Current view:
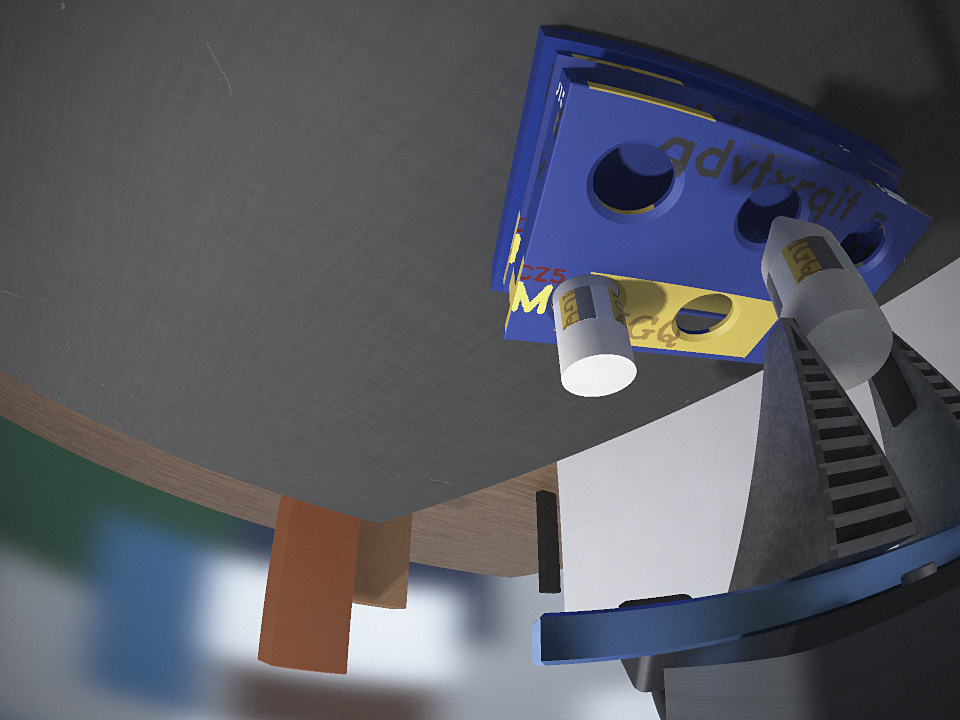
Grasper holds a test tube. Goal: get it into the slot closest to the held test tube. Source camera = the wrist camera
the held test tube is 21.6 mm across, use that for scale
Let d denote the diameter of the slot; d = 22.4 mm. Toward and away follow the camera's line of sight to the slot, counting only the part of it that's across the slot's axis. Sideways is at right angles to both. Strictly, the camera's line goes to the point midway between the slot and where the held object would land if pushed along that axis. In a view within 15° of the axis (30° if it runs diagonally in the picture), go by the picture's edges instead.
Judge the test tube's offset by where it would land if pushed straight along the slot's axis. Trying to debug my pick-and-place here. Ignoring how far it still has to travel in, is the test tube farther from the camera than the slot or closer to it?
Closer
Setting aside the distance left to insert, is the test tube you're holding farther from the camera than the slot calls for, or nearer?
Nearer
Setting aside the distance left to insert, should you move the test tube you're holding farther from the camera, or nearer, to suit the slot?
Farther
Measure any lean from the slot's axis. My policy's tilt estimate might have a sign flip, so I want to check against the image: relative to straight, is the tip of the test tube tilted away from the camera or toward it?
The tip is tilted away from the camera.
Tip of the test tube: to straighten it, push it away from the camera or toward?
Toward
